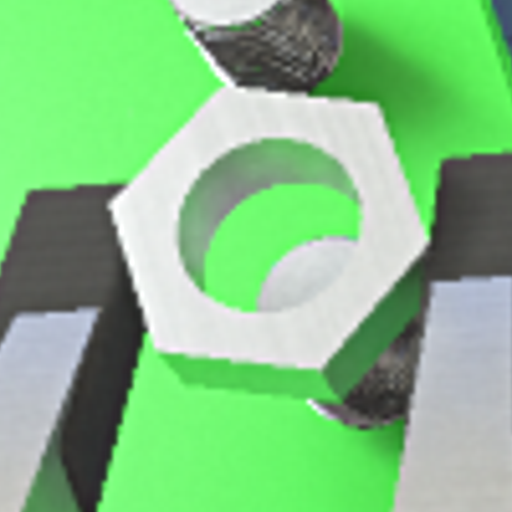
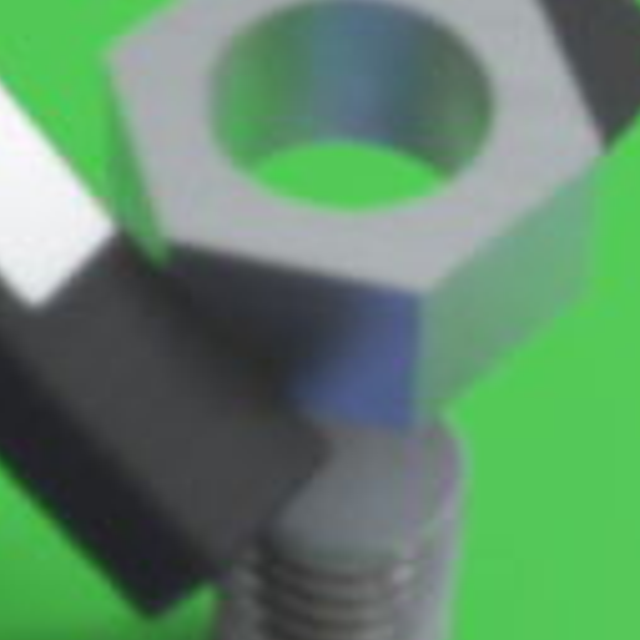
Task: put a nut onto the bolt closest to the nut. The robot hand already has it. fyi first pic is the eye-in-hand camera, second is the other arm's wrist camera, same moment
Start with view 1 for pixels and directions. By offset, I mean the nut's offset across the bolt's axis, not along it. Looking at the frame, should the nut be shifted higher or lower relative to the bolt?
Higher
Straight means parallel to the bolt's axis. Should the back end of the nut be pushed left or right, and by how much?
Left, 4.3°
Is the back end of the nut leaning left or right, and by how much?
Right, 4.3°
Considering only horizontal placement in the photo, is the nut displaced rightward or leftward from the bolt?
It's displaced rightward.
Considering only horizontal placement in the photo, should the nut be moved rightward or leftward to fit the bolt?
It should be moved leftward.
